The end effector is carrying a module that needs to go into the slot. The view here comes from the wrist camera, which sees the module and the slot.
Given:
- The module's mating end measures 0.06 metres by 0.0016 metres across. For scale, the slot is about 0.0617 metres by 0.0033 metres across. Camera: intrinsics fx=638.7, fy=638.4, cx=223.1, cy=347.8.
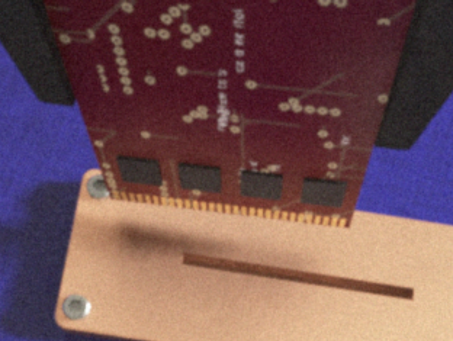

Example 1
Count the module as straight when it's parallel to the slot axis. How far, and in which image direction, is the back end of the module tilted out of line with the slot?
7° to the left

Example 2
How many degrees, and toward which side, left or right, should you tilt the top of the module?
7 degrees, right

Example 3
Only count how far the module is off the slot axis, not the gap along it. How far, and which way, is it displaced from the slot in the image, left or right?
22 mm left

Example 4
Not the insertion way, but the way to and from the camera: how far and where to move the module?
7 mm closer to the camera

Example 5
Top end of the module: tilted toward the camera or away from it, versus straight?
Away

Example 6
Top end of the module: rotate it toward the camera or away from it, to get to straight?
Toward
